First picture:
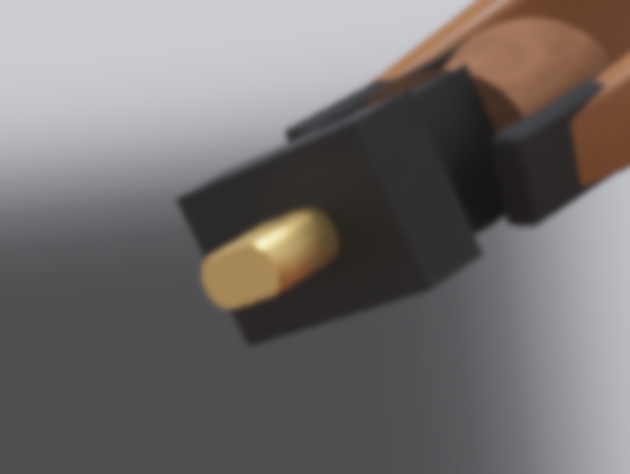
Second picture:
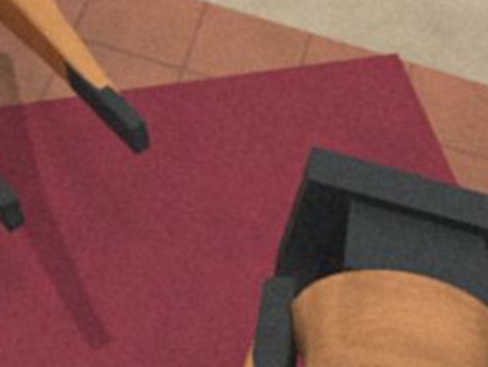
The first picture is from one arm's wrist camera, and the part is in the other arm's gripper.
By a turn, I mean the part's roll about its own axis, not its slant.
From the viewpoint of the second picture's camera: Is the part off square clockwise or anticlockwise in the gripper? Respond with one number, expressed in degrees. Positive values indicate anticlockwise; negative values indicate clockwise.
-18
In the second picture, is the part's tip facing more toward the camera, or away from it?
Away
